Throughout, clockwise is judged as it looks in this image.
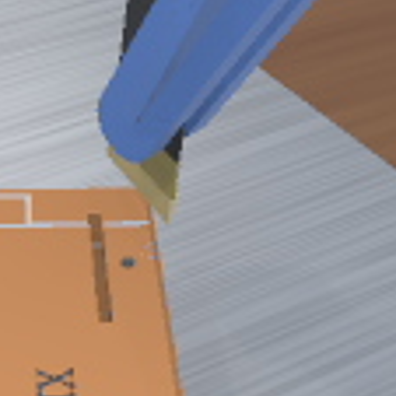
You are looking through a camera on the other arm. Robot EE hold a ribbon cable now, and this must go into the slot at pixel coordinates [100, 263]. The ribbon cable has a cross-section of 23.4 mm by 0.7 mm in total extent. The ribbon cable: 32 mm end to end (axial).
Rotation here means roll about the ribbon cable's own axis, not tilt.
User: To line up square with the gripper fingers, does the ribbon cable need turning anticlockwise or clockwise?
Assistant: anticlockwise
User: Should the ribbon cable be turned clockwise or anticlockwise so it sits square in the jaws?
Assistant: anticlockwise
